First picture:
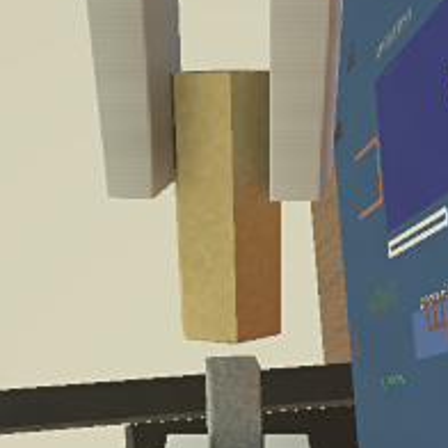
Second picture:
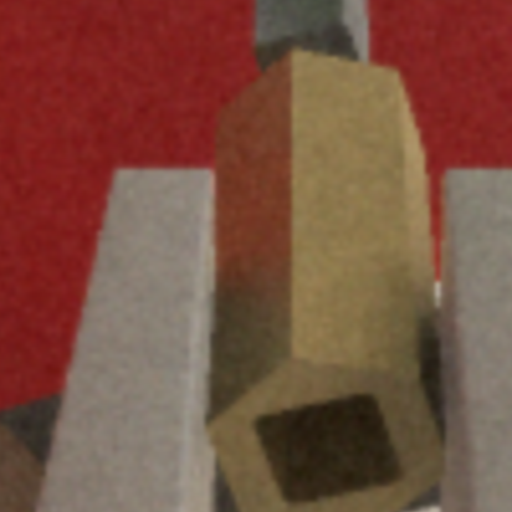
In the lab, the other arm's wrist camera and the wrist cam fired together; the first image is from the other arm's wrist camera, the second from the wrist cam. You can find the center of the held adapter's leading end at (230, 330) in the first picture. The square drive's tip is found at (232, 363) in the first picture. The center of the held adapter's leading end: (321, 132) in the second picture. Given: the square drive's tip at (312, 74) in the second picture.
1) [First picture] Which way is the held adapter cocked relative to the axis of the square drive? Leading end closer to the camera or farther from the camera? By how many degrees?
0°
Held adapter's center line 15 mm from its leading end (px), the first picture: (227, 206)
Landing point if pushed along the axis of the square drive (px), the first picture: (231, 358)
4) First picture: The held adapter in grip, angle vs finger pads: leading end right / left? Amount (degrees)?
1° right
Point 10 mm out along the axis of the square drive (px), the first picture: (230, 282)
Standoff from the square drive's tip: 4 mm
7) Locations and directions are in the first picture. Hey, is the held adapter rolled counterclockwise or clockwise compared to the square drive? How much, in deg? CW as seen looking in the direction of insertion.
0°
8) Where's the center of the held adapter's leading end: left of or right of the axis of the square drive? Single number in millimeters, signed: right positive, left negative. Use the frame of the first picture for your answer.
0
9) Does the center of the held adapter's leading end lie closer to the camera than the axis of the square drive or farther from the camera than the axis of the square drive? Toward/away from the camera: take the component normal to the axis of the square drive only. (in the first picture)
Farther
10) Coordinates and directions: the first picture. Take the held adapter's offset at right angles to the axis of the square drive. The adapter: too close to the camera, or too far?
Too far
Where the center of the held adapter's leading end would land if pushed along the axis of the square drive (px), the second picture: (320, 102)
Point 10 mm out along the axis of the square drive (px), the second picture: (314, 163)
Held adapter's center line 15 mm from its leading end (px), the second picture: (324, 277)
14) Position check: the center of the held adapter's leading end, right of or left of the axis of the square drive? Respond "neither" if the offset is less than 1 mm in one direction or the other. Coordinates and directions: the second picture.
neither
